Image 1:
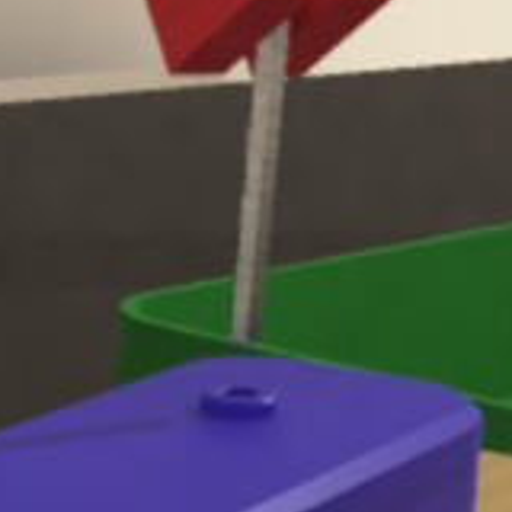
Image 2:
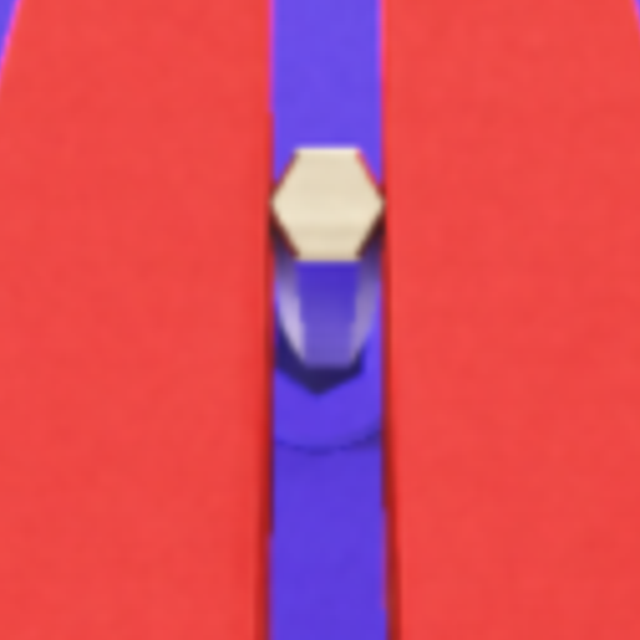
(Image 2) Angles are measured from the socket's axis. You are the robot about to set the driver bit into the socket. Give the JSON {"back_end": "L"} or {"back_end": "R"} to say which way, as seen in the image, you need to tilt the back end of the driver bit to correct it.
{"back_end": "R"}
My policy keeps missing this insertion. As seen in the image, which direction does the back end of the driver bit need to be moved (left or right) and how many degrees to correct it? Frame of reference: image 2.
Right, 2 degrees
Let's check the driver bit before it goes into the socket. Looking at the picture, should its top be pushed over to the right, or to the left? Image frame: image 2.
Right
